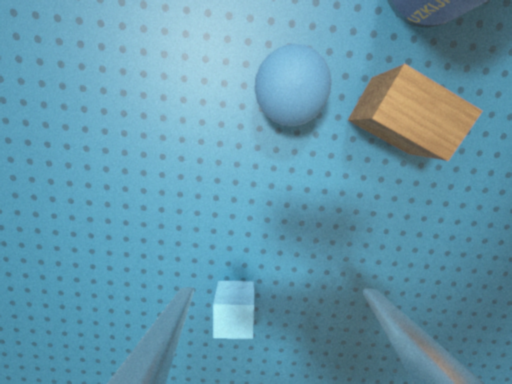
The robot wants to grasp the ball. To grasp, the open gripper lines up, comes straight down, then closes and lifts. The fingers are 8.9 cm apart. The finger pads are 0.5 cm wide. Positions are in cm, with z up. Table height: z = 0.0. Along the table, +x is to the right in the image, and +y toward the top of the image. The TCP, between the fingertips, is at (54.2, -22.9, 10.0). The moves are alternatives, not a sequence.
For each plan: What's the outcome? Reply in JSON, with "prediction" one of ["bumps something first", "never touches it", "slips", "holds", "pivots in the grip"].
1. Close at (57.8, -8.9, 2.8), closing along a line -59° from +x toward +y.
{"prediction": "never touches it"}
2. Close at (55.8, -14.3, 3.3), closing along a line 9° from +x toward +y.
{"prediction": "bumps something first"}
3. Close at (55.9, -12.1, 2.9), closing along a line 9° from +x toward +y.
{"prediction": "holds"}
